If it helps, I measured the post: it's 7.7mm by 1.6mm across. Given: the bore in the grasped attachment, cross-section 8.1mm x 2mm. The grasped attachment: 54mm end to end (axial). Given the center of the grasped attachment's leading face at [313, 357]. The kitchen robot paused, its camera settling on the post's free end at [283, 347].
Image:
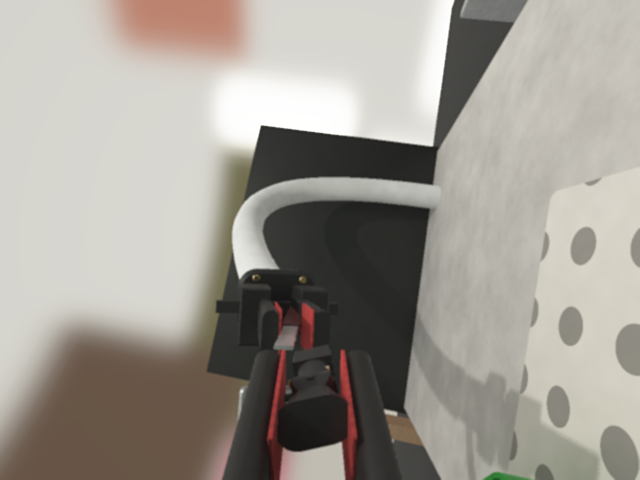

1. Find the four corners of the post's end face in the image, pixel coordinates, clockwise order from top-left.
[273, 345], [293, 346], [293, 350], [273, 349]
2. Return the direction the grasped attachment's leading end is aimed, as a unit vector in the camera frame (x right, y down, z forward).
[-0.02, 0.07, 1.00]
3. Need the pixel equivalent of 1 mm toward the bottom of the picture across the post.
2.6
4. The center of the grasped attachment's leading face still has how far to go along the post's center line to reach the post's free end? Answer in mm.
Can't tell exactly when looking along the axis: about 0 to 10 mm. A look from the side would help.
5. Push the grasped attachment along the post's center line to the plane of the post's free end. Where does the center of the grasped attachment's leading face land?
[313, 355]
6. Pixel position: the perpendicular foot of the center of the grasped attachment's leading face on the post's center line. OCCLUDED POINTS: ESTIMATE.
[282, 349]
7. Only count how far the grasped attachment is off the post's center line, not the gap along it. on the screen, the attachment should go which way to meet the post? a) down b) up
b
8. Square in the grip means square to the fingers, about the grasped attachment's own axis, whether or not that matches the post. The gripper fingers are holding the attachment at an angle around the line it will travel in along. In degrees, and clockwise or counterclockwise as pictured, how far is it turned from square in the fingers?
12 degrees, counterclockwise
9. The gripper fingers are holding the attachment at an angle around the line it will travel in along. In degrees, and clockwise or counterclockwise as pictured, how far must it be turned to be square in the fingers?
12 degrees, clockwise
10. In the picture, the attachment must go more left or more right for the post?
More left
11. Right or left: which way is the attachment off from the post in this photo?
It's off to the right.
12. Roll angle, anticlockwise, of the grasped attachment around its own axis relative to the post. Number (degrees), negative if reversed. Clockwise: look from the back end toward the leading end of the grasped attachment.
14
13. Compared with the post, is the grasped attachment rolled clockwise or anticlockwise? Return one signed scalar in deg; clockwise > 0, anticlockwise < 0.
-14
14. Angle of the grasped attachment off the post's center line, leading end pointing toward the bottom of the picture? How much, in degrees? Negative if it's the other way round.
0
